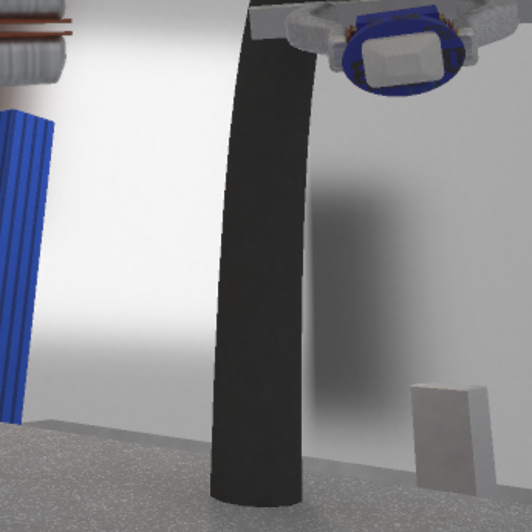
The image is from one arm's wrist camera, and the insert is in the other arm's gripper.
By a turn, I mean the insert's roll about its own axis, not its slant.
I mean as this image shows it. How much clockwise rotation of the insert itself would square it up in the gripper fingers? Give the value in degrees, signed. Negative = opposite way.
+5
